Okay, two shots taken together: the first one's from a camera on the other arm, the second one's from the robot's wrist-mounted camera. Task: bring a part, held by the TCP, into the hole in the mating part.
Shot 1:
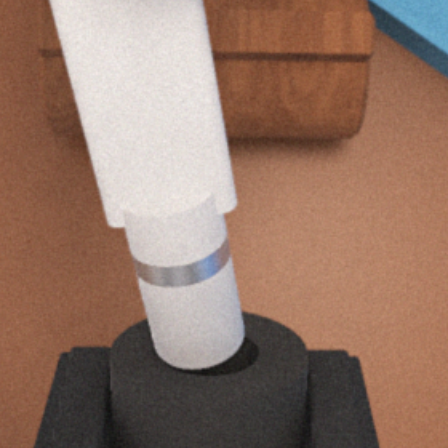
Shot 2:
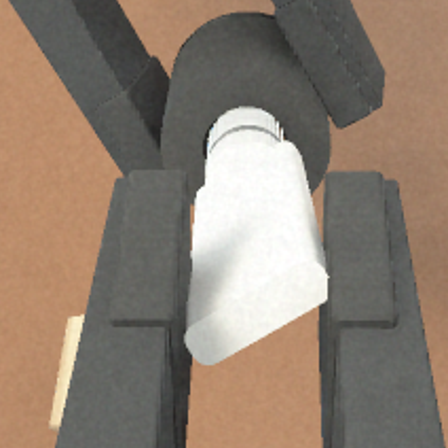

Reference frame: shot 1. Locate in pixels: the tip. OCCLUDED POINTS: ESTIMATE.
(200, 340)

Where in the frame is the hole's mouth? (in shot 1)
(209, 351)

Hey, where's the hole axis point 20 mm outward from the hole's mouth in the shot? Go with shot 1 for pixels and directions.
(210, 210)

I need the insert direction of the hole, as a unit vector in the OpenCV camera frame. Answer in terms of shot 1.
[-0.01, 0.92, 0.38]

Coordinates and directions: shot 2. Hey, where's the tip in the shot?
(246, 144)

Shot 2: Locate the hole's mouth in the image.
(245, 148)

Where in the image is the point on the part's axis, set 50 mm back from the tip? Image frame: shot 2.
(253, 246)

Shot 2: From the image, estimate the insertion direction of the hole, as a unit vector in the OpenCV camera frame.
[0.00, -0.42, 0.91]

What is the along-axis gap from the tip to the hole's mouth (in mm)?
2.5 mm

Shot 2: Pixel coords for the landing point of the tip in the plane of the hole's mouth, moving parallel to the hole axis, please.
(246, 136)

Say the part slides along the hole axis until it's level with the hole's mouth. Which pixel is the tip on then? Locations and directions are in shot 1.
(200, 356)

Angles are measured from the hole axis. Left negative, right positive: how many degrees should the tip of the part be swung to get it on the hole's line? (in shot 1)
-10°

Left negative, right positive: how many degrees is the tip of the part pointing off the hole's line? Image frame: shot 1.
10°

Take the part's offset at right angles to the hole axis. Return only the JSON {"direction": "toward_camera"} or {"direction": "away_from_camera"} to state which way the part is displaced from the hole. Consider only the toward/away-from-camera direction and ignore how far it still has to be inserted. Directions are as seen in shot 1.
{"direction": "toward_camera"}

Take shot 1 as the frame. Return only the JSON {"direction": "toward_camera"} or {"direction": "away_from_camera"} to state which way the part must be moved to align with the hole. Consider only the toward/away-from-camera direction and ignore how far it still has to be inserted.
{"direction": "away_from_camera"}

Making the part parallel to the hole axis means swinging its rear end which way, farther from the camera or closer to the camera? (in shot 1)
Farther

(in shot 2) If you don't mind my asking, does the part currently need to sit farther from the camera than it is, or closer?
farther
